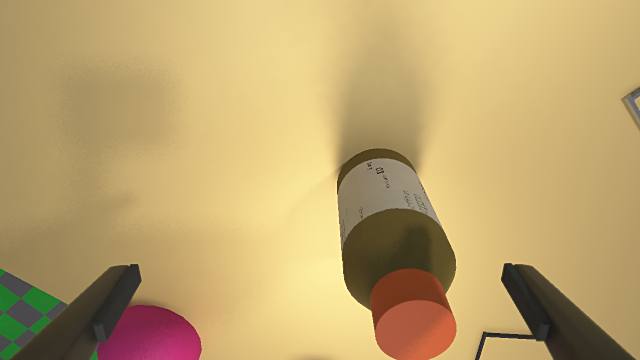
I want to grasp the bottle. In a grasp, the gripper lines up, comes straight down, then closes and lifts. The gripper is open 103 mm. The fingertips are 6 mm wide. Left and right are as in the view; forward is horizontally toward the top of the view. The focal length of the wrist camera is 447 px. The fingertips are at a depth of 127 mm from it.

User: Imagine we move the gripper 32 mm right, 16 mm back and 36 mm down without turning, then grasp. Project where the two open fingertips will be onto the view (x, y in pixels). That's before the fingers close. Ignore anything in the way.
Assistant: (267, 248) and (544, 247)

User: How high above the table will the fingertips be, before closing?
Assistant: 92 mm

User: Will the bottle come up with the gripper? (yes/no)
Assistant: no

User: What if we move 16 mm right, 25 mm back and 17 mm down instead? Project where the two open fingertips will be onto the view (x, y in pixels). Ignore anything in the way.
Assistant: (216, 301) and (516, 300)
